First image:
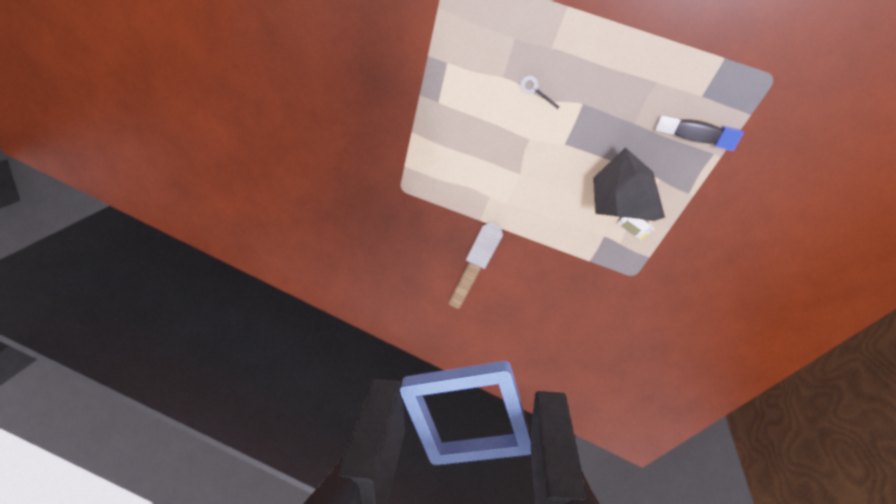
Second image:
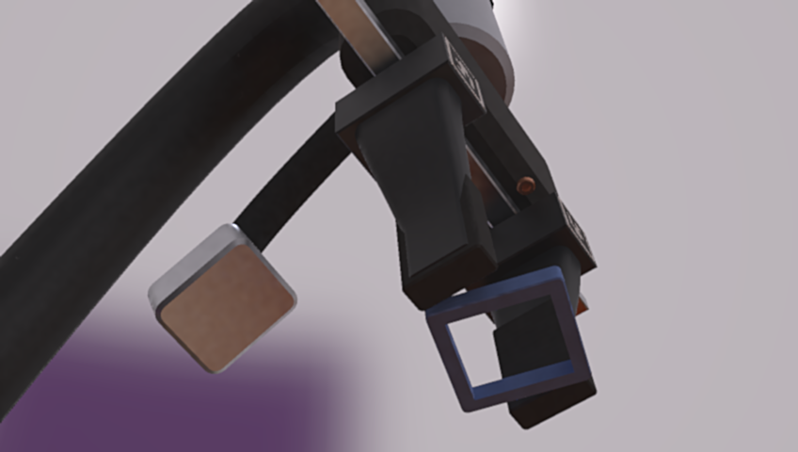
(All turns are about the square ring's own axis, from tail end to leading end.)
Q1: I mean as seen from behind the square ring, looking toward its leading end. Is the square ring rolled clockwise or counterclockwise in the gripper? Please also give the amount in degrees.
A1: counterclockwise, 16°
